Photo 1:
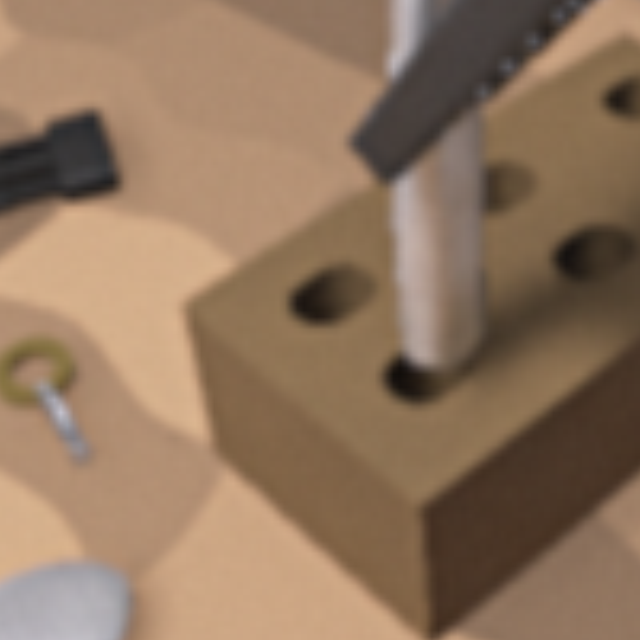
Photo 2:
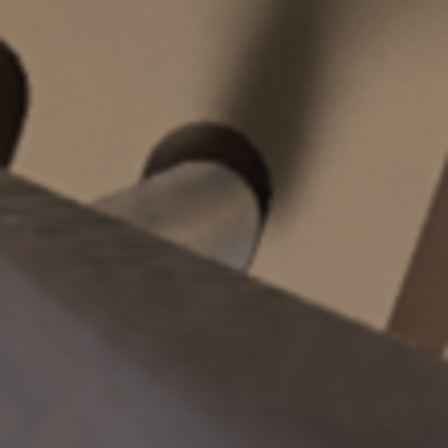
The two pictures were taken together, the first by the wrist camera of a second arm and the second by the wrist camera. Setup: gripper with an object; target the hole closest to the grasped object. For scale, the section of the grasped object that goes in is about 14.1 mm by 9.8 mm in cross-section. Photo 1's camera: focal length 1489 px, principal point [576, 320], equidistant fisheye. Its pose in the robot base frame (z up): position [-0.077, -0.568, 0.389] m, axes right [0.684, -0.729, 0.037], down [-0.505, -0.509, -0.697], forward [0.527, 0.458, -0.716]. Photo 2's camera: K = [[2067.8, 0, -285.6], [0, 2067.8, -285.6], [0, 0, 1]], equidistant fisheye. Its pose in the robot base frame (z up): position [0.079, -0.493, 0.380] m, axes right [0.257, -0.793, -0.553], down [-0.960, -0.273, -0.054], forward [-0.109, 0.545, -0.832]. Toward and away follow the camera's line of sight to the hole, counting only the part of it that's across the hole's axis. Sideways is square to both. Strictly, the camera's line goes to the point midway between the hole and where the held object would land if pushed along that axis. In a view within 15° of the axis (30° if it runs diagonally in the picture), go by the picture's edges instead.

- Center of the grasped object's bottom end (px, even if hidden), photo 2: [211, 235]
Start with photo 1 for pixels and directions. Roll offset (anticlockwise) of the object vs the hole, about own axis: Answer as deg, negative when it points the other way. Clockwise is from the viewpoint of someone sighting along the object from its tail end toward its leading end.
0
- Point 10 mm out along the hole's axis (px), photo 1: [426, 326]
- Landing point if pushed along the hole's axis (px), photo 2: [235, 223]
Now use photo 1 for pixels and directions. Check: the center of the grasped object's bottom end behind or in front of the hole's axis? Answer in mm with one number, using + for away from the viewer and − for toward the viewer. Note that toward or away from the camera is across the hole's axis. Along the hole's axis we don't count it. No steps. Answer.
-2
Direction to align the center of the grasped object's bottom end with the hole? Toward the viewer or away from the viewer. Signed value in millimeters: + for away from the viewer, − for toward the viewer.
2
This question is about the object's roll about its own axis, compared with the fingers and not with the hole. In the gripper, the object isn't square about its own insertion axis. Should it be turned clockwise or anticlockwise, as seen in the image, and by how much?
anticlockwise, 10°
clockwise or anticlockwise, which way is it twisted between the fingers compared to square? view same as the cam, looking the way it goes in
clockwise
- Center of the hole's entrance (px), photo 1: [429, 369]
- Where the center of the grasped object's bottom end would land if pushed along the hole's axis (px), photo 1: [445, 379]
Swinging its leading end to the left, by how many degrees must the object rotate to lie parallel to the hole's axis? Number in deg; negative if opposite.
0
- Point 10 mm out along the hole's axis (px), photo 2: [156, 232]
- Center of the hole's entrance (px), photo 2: [198, 212]
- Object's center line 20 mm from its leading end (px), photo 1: [441, 261]
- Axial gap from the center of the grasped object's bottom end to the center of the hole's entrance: 6 mm
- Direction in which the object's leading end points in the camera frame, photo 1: [-0.04, 0.70, 0.72]
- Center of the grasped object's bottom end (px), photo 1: [444, 353]
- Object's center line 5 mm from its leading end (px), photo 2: [190, 246]
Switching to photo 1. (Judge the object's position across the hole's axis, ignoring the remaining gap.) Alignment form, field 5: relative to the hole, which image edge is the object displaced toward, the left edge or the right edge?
Right edge
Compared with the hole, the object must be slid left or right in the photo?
Left
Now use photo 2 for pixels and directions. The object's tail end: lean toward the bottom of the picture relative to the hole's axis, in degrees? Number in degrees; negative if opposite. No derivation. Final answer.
0
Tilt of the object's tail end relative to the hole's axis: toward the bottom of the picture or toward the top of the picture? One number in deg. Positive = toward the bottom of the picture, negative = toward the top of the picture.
0
